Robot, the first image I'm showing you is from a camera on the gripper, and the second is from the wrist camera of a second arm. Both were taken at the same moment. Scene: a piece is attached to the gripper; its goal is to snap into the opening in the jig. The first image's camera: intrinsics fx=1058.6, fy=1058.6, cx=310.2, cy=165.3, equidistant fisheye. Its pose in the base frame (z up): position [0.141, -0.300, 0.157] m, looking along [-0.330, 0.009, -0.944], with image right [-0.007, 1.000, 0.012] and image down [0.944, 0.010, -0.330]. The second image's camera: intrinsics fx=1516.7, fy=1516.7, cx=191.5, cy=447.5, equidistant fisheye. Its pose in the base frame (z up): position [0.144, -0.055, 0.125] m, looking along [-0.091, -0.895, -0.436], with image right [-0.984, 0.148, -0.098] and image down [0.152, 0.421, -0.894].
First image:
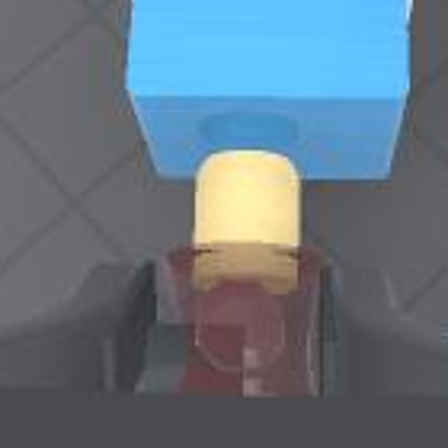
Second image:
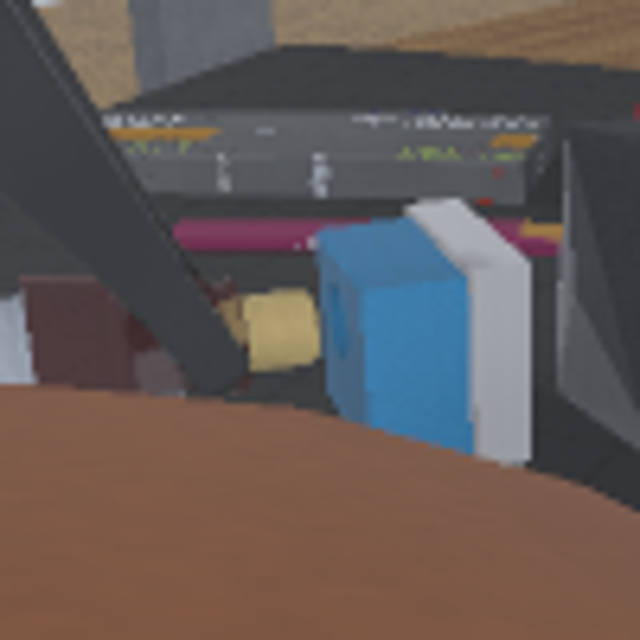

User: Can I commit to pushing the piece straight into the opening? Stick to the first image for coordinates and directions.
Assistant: Yes. It's lined up and straight, so push it straight in.
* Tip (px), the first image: [248, 165]
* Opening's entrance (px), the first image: [249, 131]
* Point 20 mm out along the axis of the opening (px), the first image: [245, 275]
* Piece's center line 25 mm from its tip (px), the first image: [243, 350]
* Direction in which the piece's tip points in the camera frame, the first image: [0.01, -0.94, 0.33]
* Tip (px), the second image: [311, 325]
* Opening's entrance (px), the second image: [337, 321]
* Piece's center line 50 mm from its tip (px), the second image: [38, 366]
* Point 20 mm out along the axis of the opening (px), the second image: [230, 336]
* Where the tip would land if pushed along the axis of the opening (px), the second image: [337, 321]
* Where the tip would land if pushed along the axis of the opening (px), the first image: [249, 131]
